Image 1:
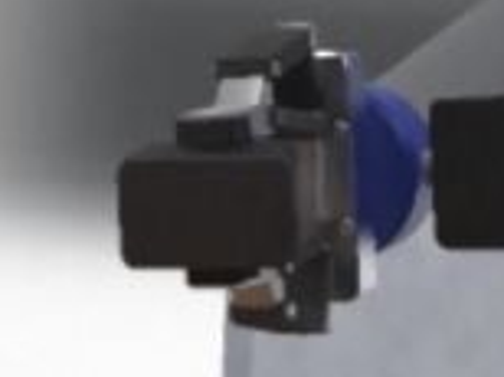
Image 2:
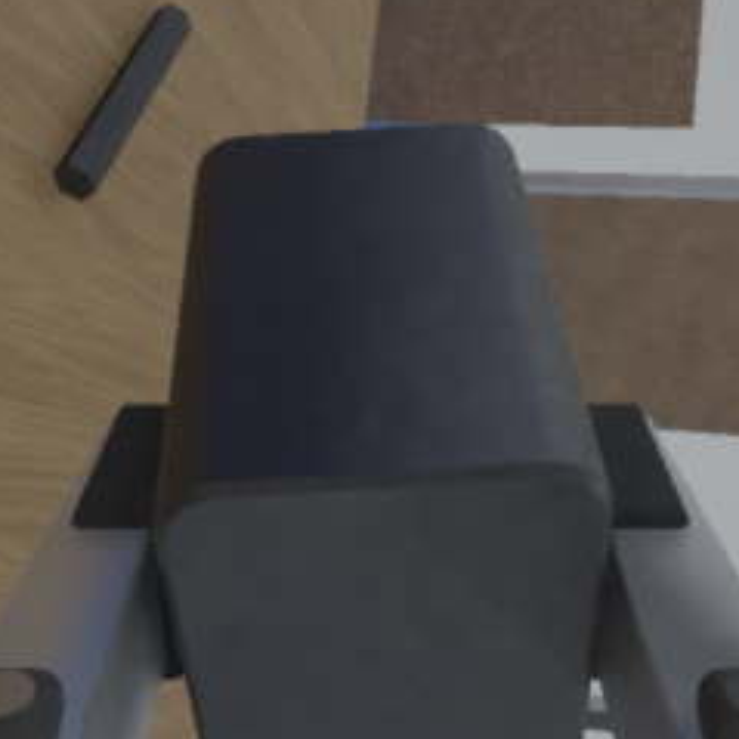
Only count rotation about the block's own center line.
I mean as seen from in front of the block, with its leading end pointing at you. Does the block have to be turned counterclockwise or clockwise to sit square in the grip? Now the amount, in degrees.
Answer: counterclockwise, 2°
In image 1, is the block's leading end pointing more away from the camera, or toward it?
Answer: toward
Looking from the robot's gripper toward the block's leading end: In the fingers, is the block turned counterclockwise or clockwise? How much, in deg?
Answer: counterclockwise, 2°
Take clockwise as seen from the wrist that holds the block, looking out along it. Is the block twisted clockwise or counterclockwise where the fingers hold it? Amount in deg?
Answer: counterclockwise, 2°
